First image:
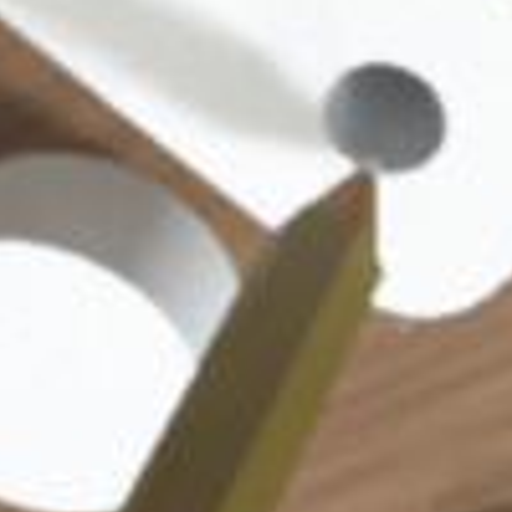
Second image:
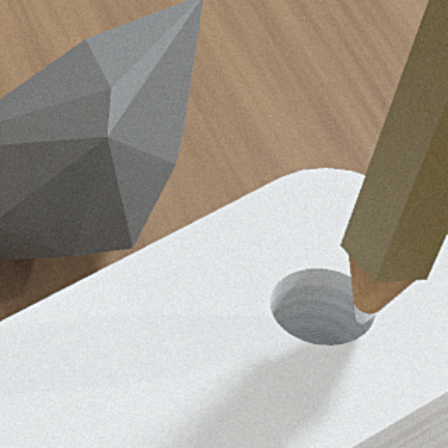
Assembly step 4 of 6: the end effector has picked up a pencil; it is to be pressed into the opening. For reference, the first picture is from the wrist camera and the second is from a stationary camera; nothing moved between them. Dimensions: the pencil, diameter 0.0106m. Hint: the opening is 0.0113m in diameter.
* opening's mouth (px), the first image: [385, 119]
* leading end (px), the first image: [373, 162]
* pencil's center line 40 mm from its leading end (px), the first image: [221, 462]
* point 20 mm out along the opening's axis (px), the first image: [342, 242]
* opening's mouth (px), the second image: [322, 306]
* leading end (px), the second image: [361, 319]
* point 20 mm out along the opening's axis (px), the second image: [351, 171]
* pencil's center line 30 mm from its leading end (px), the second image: [433, 139]
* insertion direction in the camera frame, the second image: [0.04, 0.64, 0.77]
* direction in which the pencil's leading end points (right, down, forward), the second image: [0.00, 0.53, 0.85]
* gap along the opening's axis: 0.2 mm
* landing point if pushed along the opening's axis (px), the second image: [360, 321]
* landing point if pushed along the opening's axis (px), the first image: [373, 161]
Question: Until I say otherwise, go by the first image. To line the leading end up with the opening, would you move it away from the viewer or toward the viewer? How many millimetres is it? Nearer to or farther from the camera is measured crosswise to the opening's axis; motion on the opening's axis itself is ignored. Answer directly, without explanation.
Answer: toward, 4.4 mm
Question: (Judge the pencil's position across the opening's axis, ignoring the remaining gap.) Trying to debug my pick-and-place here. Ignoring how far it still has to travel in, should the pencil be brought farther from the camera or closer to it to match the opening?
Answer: Closer
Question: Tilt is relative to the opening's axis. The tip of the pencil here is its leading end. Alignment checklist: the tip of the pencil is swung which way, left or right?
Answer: right
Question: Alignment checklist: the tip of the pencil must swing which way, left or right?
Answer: left
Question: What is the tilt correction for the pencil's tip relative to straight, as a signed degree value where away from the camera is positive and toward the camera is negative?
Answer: +6.6°
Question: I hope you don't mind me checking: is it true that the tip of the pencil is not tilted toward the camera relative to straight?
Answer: No
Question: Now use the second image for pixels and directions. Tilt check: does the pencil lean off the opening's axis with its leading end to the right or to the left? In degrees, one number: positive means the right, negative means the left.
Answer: -4.9
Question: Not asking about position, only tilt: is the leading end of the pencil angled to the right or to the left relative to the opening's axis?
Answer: left
